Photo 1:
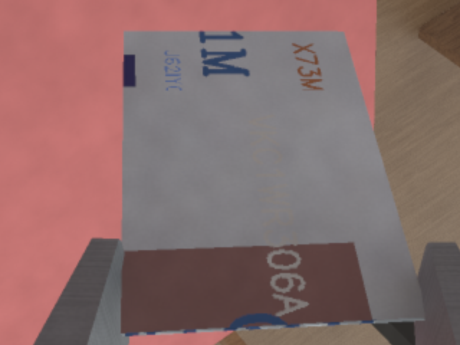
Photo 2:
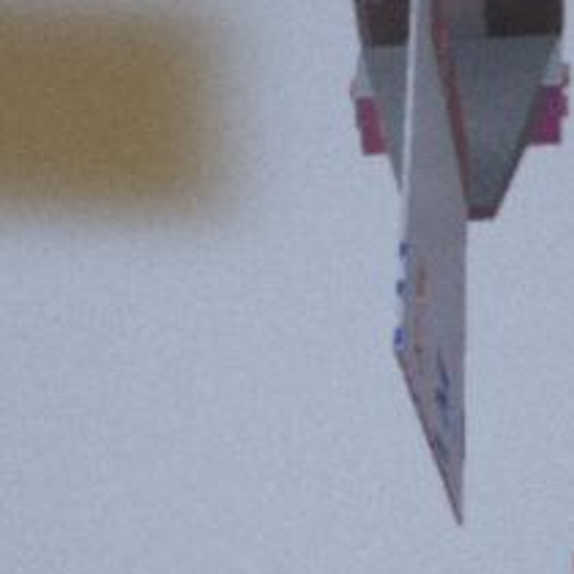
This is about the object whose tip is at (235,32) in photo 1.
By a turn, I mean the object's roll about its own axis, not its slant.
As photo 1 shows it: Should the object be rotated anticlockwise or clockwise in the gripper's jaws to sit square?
Anticlockwise
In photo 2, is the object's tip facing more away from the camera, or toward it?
Toward
